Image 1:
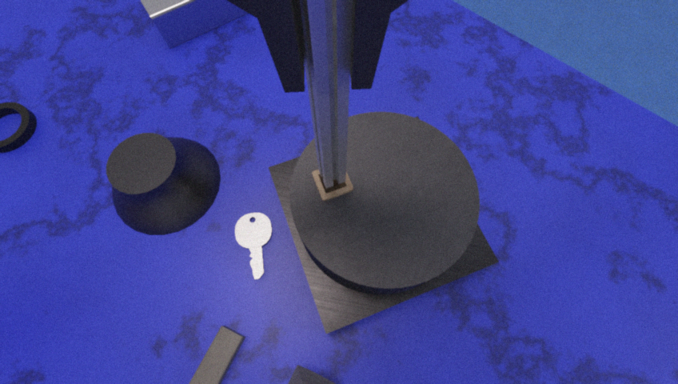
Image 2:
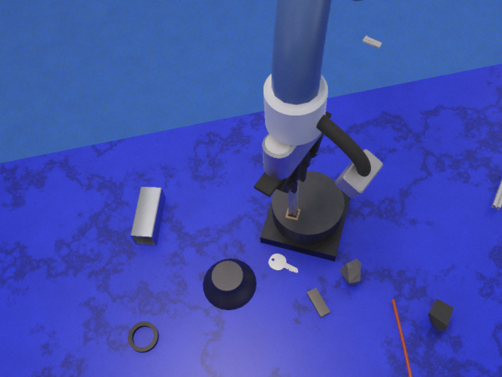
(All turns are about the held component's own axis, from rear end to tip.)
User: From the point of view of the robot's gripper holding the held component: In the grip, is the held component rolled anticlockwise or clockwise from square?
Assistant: anticlockwise
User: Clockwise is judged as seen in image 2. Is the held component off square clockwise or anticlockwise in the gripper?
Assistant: anticlockwise
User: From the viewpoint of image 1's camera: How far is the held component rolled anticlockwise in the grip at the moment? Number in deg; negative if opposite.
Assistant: 18
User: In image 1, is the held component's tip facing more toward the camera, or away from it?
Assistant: away
